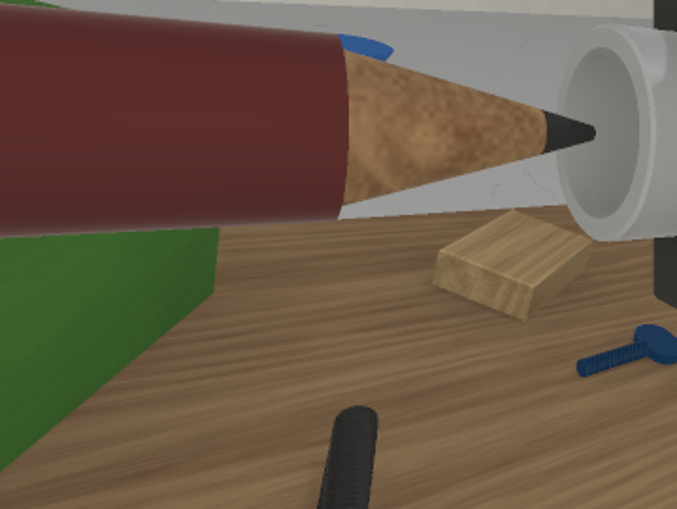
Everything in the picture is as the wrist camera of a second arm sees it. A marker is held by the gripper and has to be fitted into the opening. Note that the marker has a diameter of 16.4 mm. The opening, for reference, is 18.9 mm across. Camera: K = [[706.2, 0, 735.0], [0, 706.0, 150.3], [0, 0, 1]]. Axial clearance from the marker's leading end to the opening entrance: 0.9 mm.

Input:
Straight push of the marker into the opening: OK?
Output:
Yes. It's lined up and straight, so guide it straight in.

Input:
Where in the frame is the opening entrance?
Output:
[597, 133]

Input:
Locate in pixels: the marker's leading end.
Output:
[592, 133]

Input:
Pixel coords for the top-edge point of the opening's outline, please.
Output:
[598, 47]

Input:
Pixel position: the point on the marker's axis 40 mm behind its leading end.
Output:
[99, 123]

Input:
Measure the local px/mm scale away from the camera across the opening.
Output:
4.1

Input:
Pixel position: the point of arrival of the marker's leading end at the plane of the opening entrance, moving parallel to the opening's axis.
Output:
[599, 133]

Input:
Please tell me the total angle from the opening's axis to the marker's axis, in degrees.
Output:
0°
